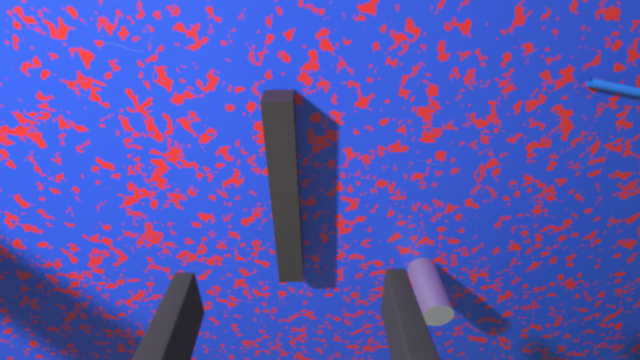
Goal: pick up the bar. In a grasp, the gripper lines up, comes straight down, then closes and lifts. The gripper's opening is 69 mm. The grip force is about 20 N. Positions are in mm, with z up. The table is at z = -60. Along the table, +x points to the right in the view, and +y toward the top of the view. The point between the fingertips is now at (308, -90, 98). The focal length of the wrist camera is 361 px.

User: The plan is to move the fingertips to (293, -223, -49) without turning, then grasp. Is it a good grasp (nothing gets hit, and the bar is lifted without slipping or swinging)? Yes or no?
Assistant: Yes

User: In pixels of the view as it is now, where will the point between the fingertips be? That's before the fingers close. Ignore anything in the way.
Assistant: (287, 265)

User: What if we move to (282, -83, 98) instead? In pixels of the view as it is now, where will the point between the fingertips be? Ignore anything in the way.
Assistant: (218, 280)

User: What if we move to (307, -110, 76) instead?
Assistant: (292, 284)

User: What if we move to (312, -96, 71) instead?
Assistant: (304, 254)

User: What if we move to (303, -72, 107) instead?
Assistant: (273, 276)

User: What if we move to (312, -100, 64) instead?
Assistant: (304, 250)
